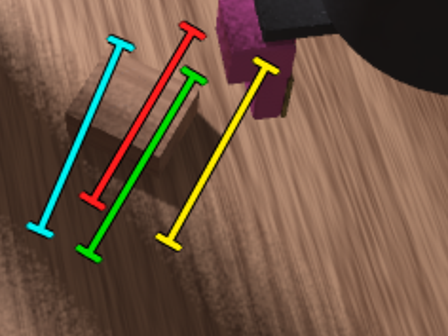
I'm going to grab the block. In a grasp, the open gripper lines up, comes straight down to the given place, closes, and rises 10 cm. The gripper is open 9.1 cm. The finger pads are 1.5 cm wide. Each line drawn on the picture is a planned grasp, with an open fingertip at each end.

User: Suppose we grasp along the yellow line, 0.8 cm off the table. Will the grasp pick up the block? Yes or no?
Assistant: No
